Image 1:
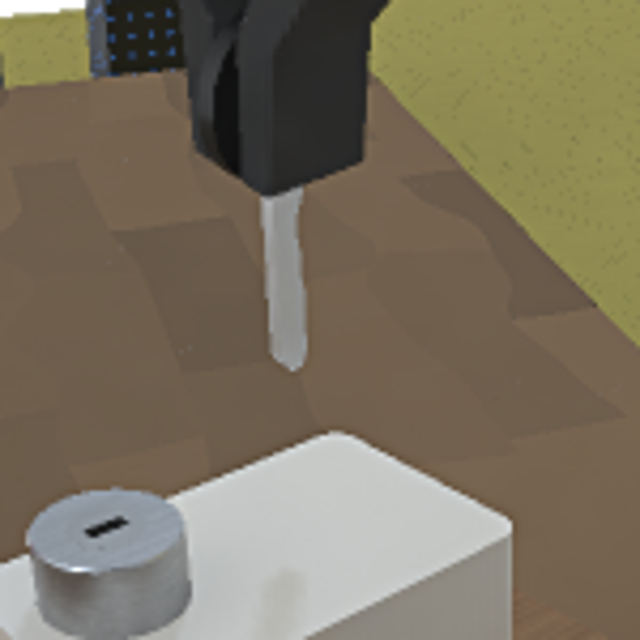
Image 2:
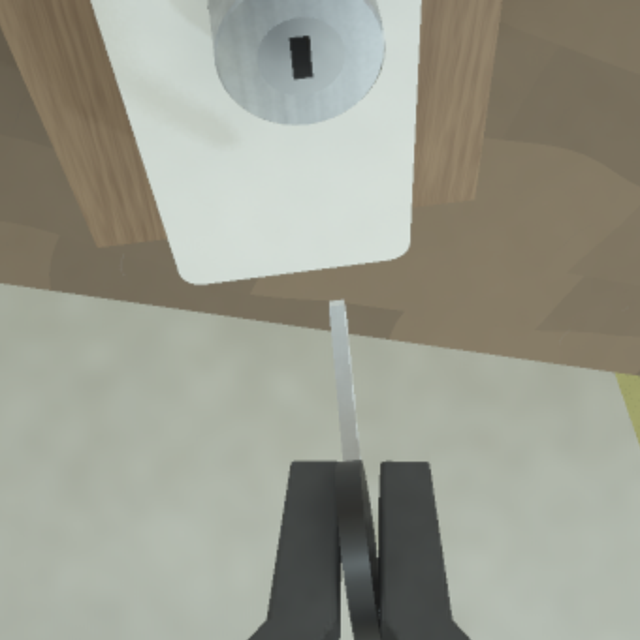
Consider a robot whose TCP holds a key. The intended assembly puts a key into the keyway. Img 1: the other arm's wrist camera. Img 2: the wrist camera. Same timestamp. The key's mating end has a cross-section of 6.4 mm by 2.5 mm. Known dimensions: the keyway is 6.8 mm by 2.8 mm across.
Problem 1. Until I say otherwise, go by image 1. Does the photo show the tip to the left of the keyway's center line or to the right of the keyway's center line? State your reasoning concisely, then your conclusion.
Tip at (292, 366), keyway at (106, 527)
Gap along the axis ≈ 14.4 mm
Pushed straight in, it lands at (296, 444)
Its miss has a component of 197.0 px right
Scale that way ≈ 6.39 px/mm
Offset = 197.0 / 6.39 = 30.8 mm
=> right

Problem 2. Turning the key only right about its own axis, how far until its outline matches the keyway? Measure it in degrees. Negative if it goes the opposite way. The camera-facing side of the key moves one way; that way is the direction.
-4

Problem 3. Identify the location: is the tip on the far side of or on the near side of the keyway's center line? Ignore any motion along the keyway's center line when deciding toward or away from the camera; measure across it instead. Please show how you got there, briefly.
Image 1: tip at (292, 366), keyway at (106, 527)
Image 2: tip at (337, 304), keyway at (301, 57)
Let g be the gap along the axis, d the offset away from image 1's camera, and s the offset to the right in image 1
s ≈ 30.8 mm
In image 1 it looks 22.3 mm out along the axis: 0.86 g + 0.52 d - 0.04 s = 22.3
In image 2 it looks -1.4 mm across the axis (right is positive): 0.8 d - 0.61 s = -1.4
Solving: g = 14.2 mm, d = 21.7 mm
=> far side

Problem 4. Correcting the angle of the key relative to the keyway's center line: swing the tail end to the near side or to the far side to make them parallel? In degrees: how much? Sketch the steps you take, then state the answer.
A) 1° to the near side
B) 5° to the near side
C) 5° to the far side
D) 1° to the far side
Tip at (292, 366)
20 mm back along its center line: (286, 254)
If it were straight, that would be at (285, 250)
The difference has a component of 3.9 px to the near side
At about 2.48 px/mm, that's 3.9 / 2.48 = 1.6 mm
Its tail end leans asin(1.6 / 20) = 5° that way, so its tip points to the far side
=> C

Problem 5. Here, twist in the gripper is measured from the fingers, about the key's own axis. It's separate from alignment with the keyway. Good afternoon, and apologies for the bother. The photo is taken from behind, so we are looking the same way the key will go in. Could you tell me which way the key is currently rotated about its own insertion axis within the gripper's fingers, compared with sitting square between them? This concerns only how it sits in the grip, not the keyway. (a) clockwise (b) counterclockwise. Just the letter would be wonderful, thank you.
b

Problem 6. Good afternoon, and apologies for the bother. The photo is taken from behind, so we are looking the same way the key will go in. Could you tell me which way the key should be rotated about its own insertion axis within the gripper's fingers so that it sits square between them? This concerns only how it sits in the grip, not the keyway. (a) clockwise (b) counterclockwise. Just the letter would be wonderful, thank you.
a
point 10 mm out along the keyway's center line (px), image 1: (99, 470)
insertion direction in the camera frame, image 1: [0.03, 0.96, 0.26]
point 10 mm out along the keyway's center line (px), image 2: (310, 107)
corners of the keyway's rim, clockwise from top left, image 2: (288, 37), (309, 35), (313, 77), (293, 79)
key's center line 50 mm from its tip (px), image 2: (363, 576)
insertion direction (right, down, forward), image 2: [-0.16, -0.88, 0.46]
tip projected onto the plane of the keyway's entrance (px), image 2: (326, 240)
